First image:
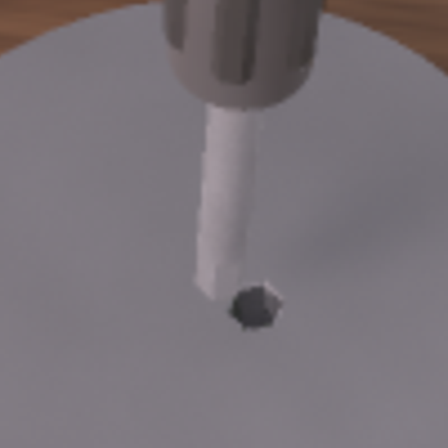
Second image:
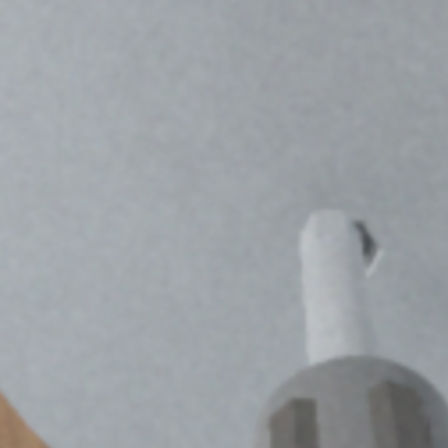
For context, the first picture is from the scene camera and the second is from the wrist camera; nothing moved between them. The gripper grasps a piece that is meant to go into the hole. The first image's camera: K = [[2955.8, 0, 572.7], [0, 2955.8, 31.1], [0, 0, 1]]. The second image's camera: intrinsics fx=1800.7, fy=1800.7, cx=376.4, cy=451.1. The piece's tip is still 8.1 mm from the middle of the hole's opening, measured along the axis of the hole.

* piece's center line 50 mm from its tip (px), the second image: (351, 418)
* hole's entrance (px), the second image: (347, 251)
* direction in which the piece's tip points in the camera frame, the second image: [-0.06, -0.45, 0.89]
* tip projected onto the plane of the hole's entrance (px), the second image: (330, 219)

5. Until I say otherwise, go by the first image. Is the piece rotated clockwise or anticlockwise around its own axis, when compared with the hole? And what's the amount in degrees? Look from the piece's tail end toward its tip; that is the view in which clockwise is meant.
anticlockwise, 1 deg
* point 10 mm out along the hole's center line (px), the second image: (347, 270)
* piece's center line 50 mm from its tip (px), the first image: (238, 81)
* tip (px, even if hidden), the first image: (219, 282)
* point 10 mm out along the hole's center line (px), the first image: (249, 269)
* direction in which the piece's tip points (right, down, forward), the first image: [-0.14, 0.58, 0.80]
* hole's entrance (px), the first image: (255, 305)
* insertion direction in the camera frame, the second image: [-0.02, -0.33, 0.94]
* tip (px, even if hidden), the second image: (329, 233)

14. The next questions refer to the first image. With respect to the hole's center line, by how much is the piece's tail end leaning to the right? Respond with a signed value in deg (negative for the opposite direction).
8

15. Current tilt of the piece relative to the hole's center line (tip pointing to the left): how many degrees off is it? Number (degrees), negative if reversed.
8
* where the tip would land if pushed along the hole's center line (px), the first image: (224, 311)

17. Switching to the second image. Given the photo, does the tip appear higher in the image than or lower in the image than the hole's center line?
higher

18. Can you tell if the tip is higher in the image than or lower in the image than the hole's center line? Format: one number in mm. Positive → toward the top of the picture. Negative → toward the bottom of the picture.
3.9
